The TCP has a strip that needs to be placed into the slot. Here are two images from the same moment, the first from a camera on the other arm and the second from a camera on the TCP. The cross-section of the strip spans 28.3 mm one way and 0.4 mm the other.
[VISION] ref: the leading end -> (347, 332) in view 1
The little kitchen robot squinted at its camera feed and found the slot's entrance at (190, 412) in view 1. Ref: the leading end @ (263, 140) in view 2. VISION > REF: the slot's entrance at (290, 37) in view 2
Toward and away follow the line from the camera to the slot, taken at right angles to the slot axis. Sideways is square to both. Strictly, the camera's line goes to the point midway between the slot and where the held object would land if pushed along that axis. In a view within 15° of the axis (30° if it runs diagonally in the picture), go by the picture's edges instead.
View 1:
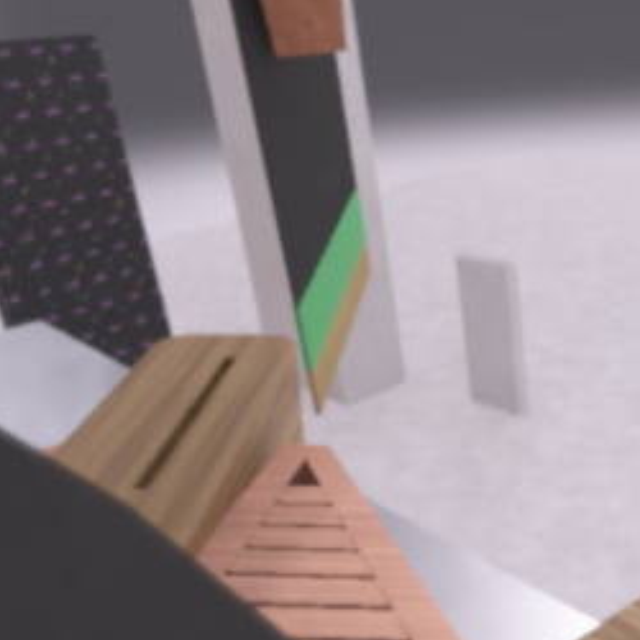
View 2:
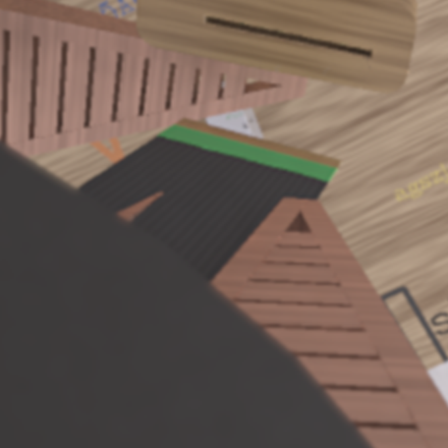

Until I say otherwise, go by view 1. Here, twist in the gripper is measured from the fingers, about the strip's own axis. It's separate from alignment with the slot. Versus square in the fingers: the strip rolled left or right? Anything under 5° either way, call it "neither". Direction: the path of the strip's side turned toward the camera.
Left
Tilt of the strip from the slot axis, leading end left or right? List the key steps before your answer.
Leading end at (347, 332)
20 mm back along its center line: (310, 129)
If it were straight, that would be at (334, 122)
The difference has a component of 26.0 px left
At about 11.74 px/mm, that's 26.0 / 11.74 = 2.2 mm
Its back end leans asin(2.2 / 20) = 6° that way, so its leading end points right
=> Right
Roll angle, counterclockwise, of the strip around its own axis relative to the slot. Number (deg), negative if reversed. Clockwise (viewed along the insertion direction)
-2
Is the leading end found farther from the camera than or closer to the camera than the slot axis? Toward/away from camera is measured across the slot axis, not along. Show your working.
View 1: leading end at (347, 332), slot at (190, 412)
View 2: leading end at (263, 140), slot at (290, 37)
Let g be the gap along the axis, d the offset away from view 1's camera, and s the offset to the right in view 1
s ≈ 15.6 mm
In view 1 it looks 5.6 mm out along the axis: 0.9 g + 0.43 d - 0.04 s = 5.6
In view 2 it looks 5.0 mm across the axis (right is positive): 0.8 d + 0.59 s = 5.0
Solving: g = 9.4 mm, d = -5.3 mm
=> Closer
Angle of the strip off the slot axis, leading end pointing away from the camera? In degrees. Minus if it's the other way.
6
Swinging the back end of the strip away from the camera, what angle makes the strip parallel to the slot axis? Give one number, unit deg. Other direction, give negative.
6
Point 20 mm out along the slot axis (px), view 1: (162, 219)
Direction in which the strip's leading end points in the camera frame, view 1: [0.04, 0.85, 0.53]
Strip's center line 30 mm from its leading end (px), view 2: (191, 209)
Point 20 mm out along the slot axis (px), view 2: (268, 74)
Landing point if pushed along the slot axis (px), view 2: (273, 119)
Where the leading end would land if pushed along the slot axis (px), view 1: (352, 417)
